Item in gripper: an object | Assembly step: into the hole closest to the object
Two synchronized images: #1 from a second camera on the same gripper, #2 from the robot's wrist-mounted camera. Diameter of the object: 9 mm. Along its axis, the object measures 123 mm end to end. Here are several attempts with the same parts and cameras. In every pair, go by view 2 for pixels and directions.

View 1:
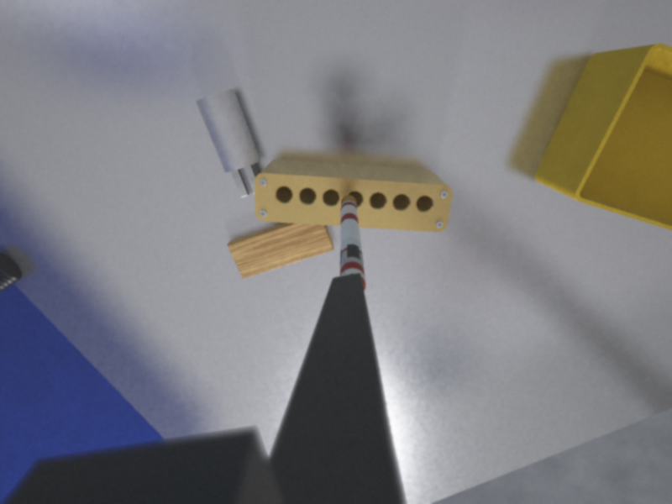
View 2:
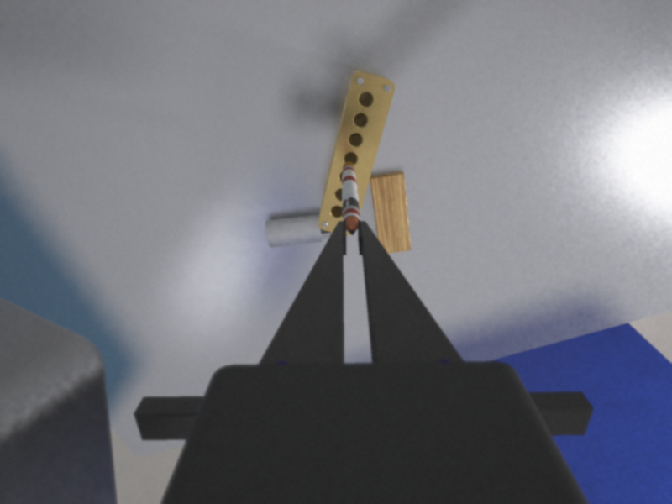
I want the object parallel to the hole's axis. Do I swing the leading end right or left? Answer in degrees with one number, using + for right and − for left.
0
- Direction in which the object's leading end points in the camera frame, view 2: [0.00, -0.42, 0.91]

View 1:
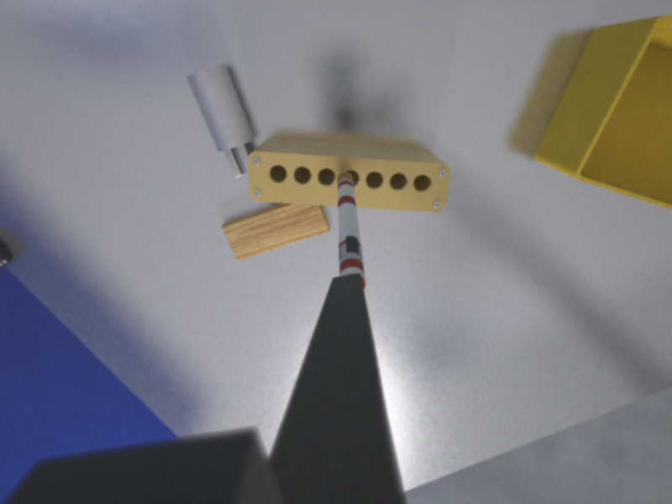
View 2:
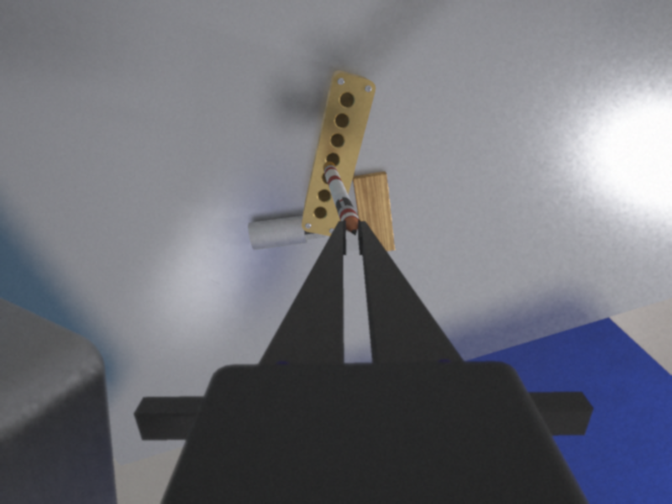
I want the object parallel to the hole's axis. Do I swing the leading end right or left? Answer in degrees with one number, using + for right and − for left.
5
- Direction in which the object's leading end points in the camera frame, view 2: [-0.13, -0.42, 0.90]

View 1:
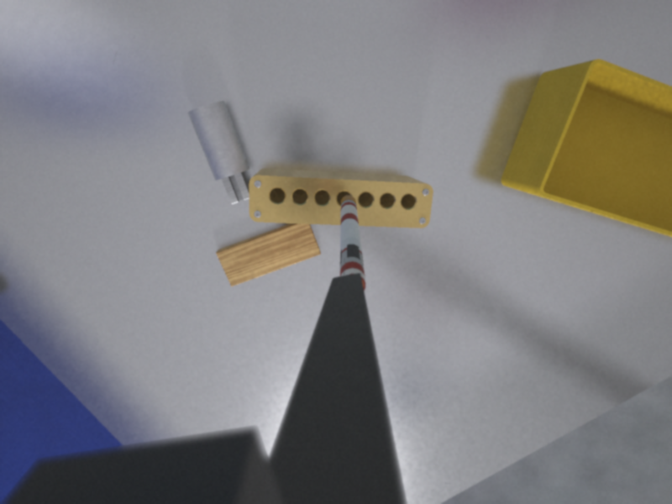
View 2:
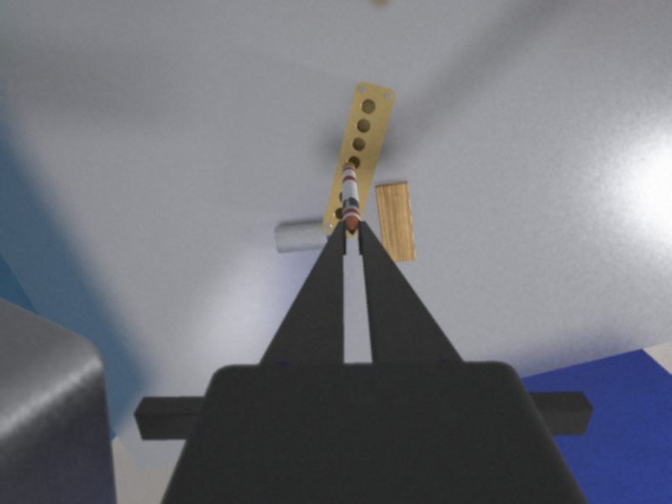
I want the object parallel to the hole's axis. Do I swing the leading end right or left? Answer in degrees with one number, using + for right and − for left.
4
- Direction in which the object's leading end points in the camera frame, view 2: [0.00, -0.42, 0.91]

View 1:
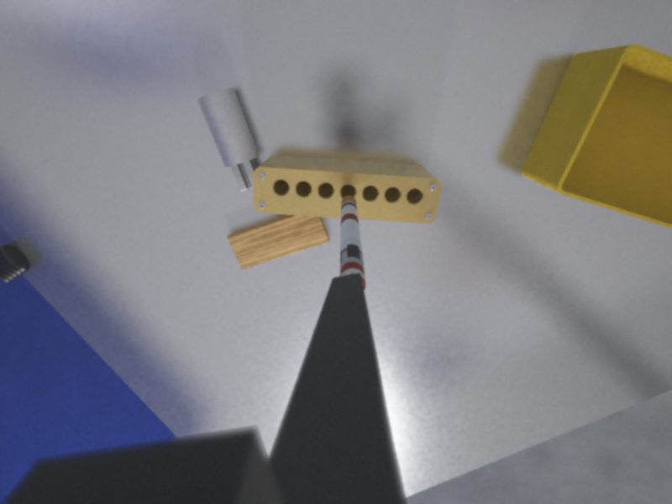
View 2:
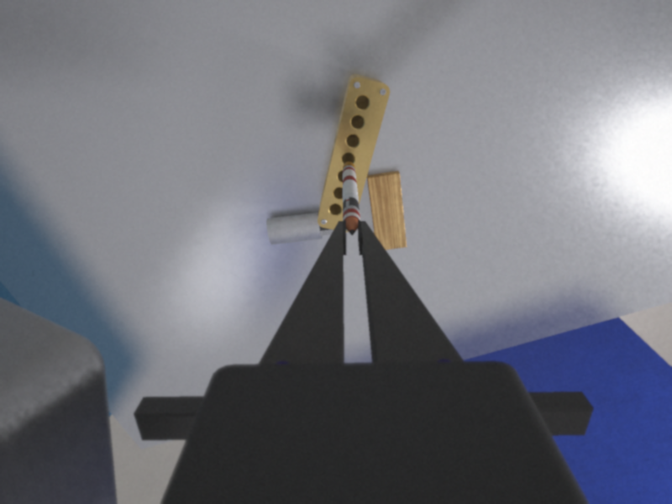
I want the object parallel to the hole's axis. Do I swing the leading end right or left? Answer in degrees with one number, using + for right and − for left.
0
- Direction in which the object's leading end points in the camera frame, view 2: [0.00, -0.43, 0.91]
